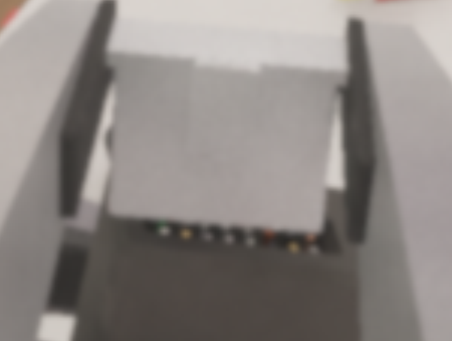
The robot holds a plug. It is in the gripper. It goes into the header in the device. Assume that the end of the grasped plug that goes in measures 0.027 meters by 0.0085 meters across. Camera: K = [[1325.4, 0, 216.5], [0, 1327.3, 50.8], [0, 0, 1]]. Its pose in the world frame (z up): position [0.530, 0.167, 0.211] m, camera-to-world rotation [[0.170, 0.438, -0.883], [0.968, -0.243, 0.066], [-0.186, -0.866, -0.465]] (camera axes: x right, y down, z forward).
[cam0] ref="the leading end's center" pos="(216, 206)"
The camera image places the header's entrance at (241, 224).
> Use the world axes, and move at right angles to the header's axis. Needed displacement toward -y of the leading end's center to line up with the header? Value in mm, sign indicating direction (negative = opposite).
-5

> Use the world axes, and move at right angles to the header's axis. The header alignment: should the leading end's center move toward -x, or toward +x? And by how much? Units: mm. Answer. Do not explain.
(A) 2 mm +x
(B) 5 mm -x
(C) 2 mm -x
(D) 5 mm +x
B

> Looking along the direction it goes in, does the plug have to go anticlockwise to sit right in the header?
Yes

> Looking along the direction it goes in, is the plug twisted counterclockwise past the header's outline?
No.

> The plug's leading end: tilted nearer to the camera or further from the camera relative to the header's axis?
further

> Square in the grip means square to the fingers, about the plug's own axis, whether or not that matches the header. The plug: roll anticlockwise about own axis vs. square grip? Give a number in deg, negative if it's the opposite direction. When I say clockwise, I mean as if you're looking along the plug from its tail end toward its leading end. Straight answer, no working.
0.0

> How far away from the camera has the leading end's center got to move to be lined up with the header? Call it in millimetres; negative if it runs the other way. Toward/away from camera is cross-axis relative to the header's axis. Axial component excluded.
6

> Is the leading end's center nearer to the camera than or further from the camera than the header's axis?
nearer

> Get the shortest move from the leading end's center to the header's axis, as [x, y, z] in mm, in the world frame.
[-4.9, 5.3, -2.2]

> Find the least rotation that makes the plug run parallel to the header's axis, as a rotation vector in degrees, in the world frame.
[-9, 0, 0]

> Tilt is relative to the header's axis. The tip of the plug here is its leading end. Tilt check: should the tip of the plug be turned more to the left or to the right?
left

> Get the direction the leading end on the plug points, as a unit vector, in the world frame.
[-0.03, -0.25, -0.97]

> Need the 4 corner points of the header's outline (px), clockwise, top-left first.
(139, 193), (331, 218), (344, 256), (144, 231)

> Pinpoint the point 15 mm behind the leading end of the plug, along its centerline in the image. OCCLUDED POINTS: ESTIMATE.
(224, 105)

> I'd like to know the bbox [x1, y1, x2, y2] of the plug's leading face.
[107, 179, 320, 234]

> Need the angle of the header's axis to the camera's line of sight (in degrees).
58.2

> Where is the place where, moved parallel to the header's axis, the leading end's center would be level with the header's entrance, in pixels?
(206, 241)
